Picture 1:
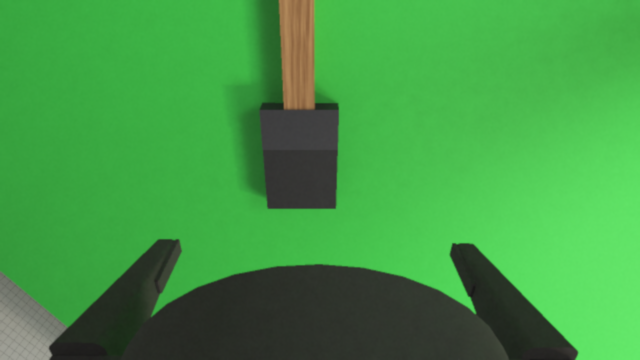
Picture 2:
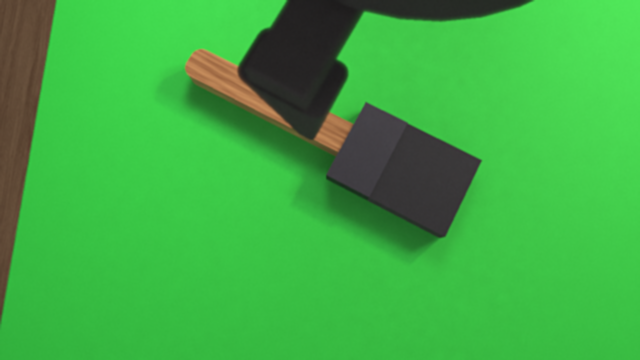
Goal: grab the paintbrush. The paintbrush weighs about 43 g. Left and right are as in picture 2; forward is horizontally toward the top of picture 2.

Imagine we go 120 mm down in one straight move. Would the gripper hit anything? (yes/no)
no
